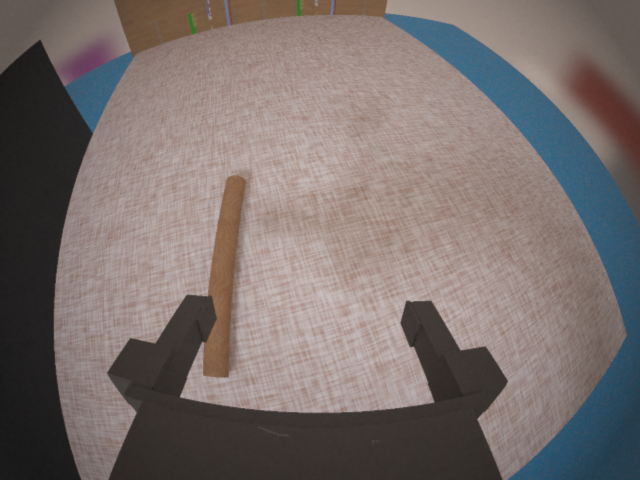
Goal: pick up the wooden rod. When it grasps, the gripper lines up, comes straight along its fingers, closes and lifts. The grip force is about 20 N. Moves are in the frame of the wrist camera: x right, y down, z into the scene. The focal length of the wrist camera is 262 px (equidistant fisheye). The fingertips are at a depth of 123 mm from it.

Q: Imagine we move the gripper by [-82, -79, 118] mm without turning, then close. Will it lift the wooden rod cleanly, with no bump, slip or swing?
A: Yes
